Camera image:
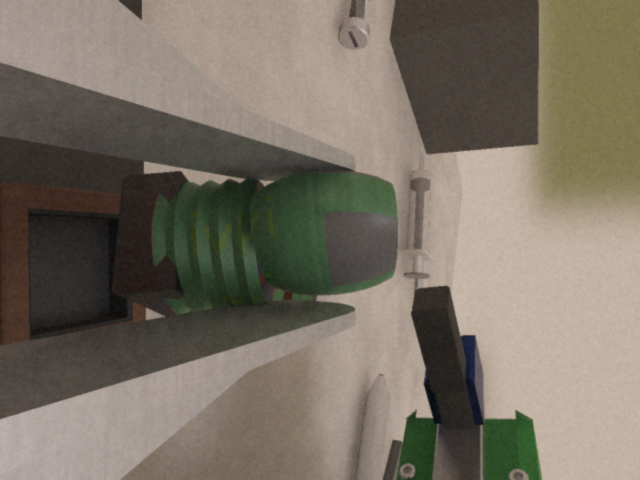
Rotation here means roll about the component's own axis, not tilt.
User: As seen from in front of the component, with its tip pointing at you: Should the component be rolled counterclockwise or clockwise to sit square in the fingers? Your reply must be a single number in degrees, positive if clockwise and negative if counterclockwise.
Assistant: 19.1
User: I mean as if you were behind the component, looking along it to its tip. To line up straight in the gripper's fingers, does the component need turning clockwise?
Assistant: no
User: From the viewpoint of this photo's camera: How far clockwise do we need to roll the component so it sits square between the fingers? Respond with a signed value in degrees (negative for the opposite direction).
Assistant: -19.1
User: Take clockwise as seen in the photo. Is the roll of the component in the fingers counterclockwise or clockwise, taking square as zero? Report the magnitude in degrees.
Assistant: clockwise, 19.1 degrees
